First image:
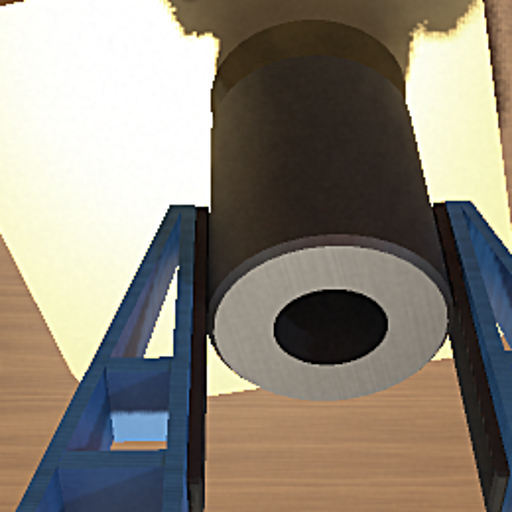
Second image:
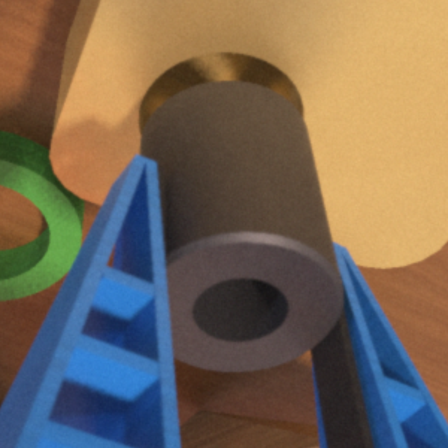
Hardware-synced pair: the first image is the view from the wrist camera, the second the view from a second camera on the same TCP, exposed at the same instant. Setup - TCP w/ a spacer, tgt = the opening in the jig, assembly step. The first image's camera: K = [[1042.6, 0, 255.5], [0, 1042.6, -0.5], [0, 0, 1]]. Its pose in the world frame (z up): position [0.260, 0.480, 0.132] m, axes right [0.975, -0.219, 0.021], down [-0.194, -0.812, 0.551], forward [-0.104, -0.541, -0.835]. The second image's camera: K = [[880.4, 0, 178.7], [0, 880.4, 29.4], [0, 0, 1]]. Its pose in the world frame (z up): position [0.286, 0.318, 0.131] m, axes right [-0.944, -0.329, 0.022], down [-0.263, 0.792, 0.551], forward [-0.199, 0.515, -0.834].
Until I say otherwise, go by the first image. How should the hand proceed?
It's lined up and straight, so slide it straight in.
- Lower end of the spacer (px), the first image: (311, 136)
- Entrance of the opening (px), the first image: (308, 100)
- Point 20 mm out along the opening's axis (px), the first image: (319, 212)
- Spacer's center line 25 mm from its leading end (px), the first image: (327, 296)
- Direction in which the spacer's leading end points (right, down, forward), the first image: [-0.02, -0.55, 0.83]
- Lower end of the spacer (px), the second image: (224, 148)
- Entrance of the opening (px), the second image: (221, 120)
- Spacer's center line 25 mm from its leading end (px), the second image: (237, 283)
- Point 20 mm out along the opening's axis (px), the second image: (230, 215)
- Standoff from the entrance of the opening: 6.8 mm
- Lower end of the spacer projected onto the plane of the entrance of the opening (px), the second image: (221, 119)
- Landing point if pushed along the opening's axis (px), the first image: (308, 101)
